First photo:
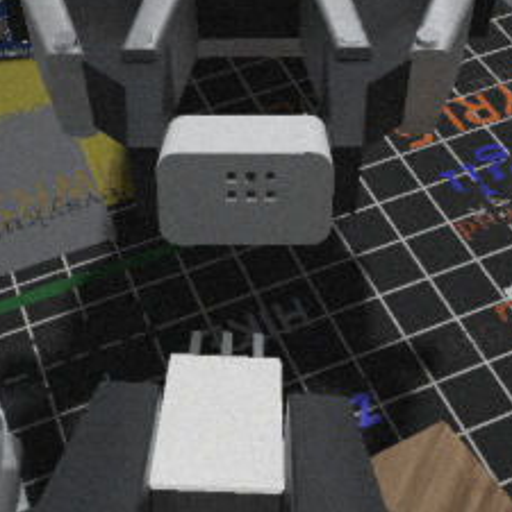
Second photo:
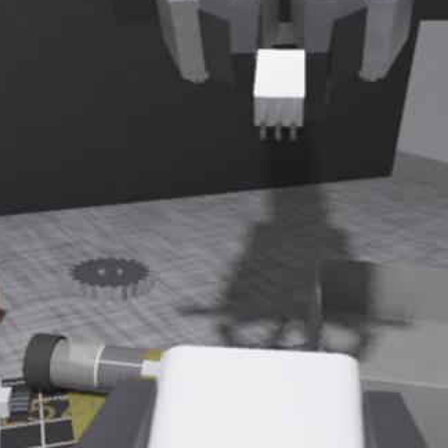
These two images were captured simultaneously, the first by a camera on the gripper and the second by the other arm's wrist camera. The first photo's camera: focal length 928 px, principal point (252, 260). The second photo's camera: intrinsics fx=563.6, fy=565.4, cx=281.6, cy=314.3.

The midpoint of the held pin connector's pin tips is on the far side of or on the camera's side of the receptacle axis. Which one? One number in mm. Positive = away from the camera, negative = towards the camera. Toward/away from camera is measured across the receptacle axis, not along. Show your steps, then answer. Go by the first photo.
The first photo: tip at (227, 349), receptacle at (250, 186)
The second photo: tip at (278, 130), receptacle at (254, 371)
Let g be the gap along the axis, d the offset away from the first photo's camera, and s the offset to the right in the first photo
s ≈ -2.1 mm
In the first photo it looks 18.9 mm out along the axis: 0.36 g + 0.93 d + 0.02 s = 18.9
In the second photo it looks 54.7 mm out along the axis: 0.84 g - 0.54 d - 0.04 s = 54.7
Solving: g = 62.5 mm, d = -3.8 mm
=> -3.8
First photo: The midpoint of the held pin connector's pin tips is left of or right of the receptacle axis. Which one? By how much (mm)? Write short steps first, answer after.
Tip at (227, 349), receptacle at (250, 186)
Gap along the axis ≈ 62.3 mm
Pushed straight in, it lands at (240, 164)
Its miss has a component of 11.9 px left
Scale that way ≈ 5.67 px/mm
Offset = 11.9 / 5.67 = 2.1 mm
=> left, 2.1 mm
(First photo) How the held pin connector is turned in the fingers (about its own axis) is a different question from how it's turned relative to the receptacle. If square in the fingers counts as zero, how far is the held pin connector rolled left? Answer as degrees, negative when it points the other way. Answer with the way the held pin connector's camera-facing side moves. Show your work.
Across its tip, its midline runs from (192, 348) to (262, 350)
Square in the fingers, that would run from (192, 347) to (262, 351)
So it's rolled about 2° left
=> 2
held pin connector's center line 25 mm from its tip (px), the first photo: (217, 492)
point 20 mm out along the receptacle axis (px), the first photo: (249, 231)
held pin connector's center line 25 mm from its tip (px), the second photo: (280, 73)
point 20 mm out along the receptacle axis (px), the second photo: (260, 280)
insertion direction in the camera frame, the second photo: [-0.02, 0.78, -0.62]
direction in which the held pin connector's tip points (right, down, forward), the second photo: [-0.02, 0.78, -0.62]
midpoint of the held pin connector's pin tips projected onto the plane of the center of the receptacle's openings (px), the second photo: (267, 358)
